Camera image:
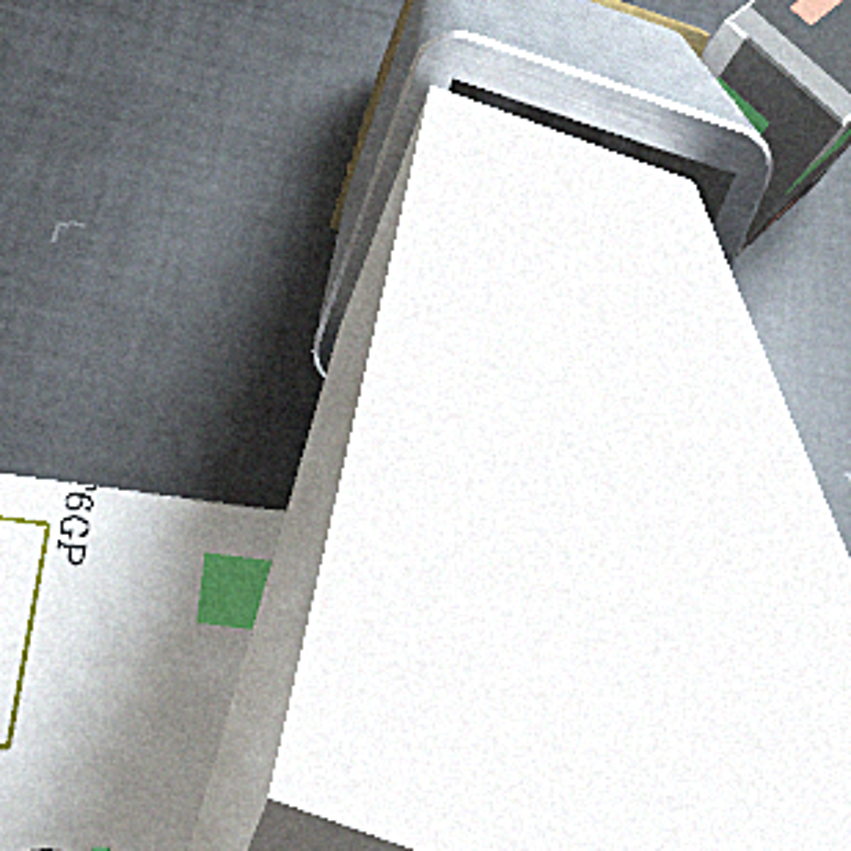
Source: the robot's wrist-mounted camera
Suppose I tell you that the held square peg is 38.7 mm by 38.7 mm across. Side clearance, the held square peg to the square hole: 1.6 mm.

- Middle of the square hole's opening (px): (542, 260)
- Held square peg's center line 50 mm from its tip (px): (512, 408)
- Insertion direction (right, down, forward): [0.05, -0.29, 0.96]
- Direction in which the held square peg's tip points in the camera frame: [0.09, -0.29, 0.95]
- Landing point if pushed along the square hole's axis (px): (511, 253)
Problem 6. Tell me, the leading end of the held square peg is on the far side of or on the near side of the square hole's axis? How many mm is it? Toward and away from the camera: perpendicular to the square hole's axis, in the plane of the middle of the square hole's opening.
Near side, 1.6 mm
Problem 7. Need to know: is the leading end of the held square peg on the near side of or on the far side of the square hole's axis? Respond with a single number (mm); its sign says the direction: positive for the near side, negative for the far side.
1.6
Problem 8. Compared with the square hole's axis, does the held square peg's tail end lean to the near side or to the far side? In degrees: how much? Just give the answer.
0 degrees
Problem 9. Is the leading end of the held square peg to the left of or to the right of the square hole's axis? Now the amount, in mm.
Left, 4.2 mm
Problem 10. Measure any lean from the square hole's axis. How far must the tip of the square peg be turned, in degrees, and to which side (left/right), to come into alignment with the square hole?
2 degrees, left
